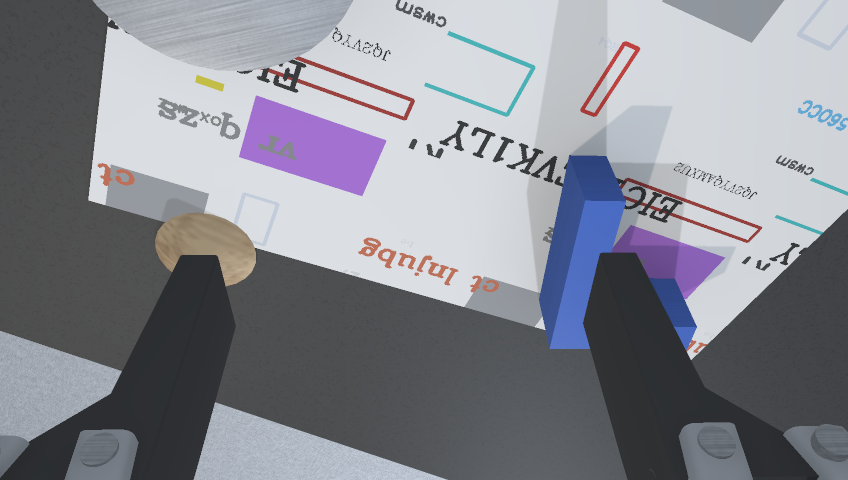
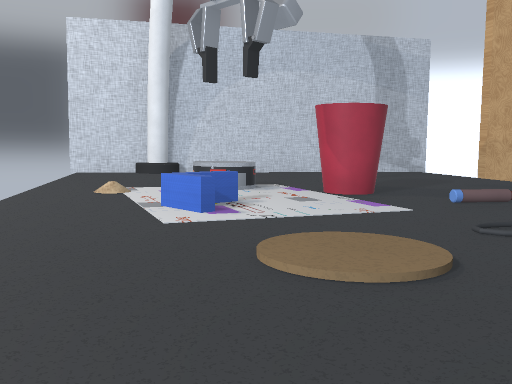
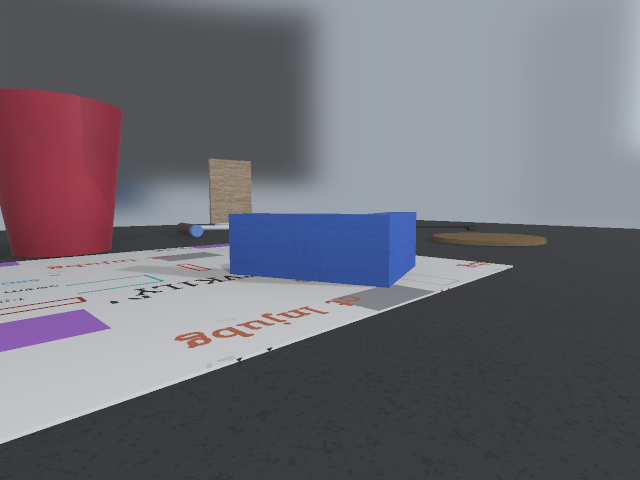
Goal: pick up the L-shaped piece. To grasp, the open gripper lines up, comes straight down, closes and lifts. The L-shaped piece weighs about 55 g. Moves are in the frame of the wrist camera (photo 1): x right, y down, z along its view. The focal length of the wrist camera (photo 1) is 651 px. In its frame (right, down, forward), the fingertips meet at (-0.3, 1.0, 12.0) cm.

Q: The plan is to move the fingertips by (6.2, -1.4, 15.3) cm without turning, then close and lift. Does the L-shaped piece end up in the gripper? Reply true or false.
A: true
